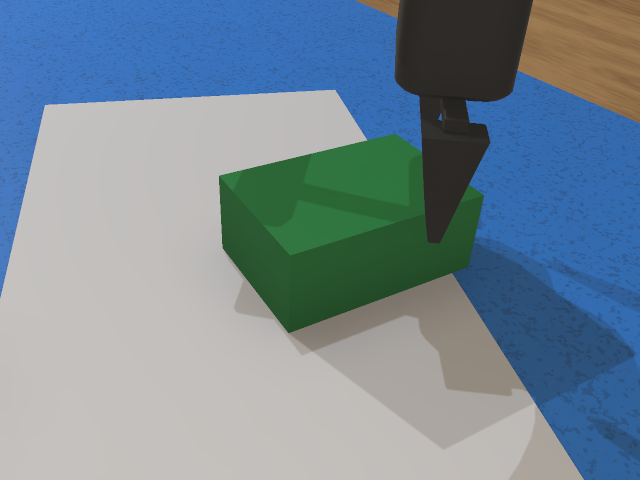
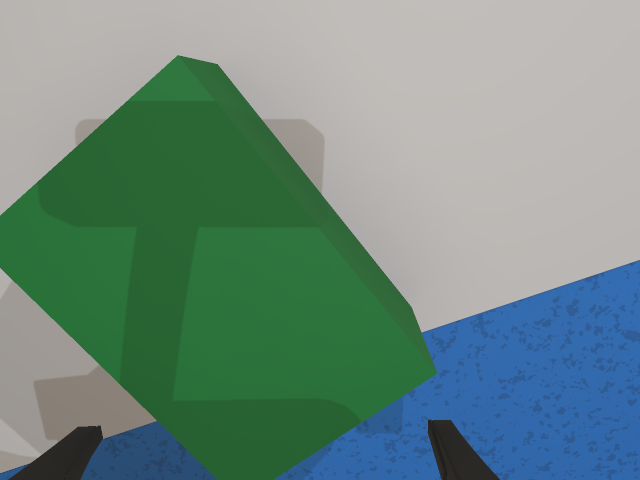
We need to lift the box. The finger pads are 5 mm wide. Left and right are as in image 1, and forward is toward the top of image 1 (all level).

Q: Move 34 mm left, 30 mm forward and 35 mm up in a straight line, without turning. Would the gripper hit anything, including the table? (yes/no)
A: no
